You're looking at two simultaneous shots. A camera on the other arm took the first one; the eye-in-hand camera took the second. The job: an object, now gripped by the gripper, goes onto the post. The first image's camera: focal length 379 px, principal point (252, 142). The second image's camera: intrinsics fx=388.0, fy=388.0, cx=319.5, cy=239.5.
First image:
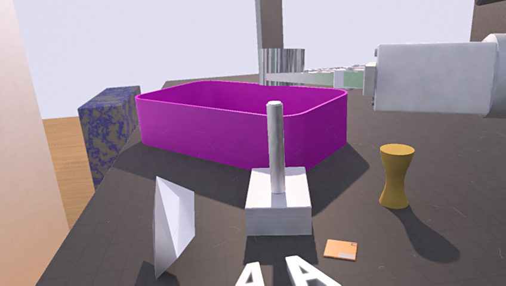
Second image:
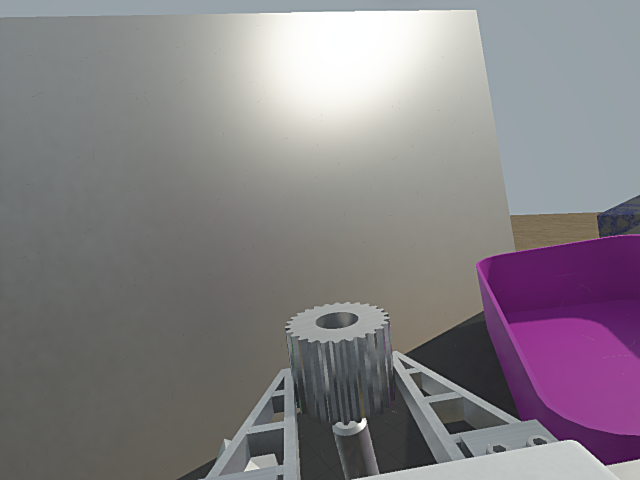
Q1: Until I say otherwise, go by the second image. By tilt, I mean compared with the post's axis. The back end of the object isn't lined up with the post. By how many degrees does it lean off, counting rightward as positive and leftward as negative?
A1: +6.9°
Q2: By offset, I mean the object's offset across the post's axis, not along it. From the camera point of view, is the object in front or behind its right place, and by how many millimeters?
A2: In front, 5.3 mm
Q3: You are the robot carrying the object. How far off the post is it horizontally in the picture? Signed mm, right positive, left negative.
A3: +1.1 mm
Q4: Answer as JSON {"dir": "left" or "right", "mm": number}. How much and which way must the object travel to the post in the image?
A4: {"dir": "left", "mm": 1.1}
